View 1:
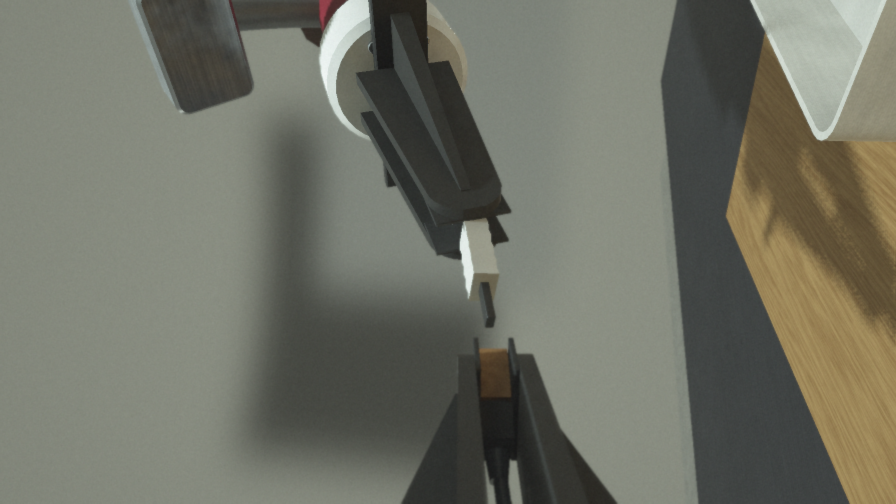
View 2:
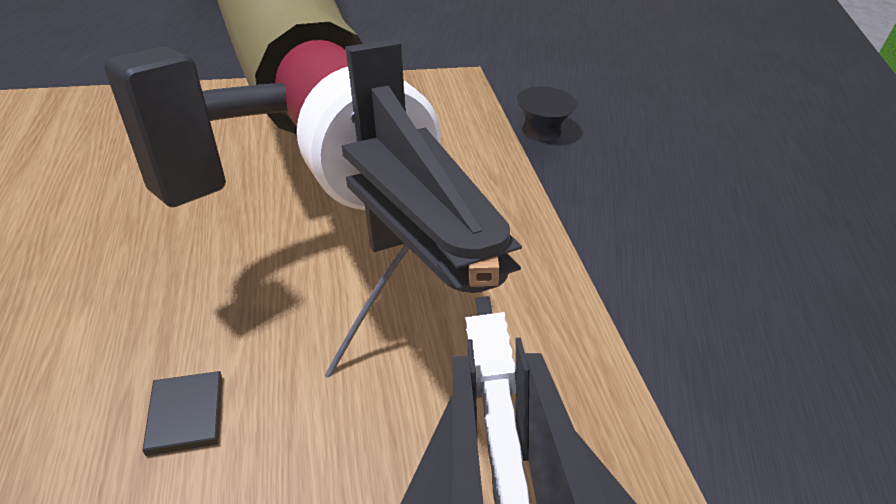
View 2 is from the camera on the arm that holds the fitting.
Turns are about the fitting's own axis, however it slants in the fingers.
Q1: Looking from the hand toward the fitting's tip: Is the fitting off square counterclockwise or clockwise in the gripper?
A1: counterclockwise
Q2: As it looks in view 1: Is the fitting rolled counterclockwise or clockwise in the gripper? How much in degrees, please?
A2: 6° clockwise
